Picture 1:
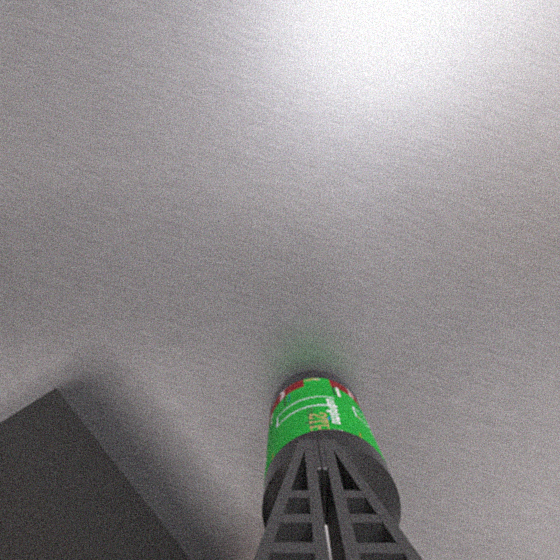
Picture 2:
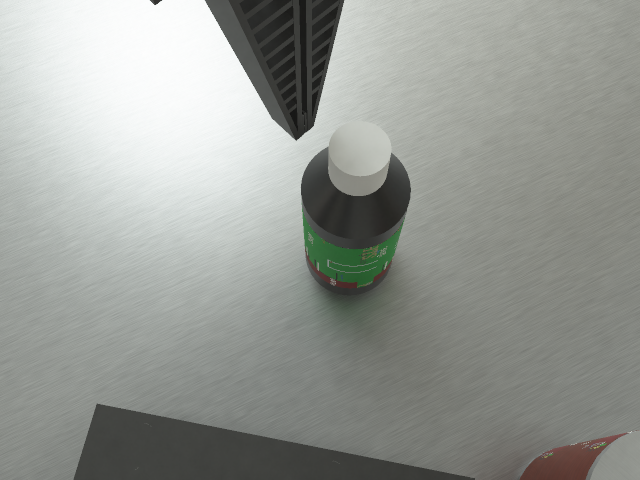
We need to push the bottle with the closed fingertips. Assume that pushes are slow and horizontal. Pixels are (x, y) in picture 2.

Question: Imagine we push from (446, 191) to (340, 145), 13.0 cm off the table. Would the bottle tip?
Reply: Yes.
